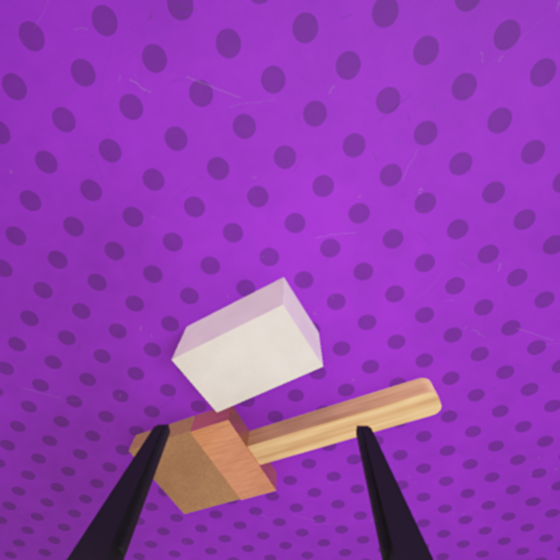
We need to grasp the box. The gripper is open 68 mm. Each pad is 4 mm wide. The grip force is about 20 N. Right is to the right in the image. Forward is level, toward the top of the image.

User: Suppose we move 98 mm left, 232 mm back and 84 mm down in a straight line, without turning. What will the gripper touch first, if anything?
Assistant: The table
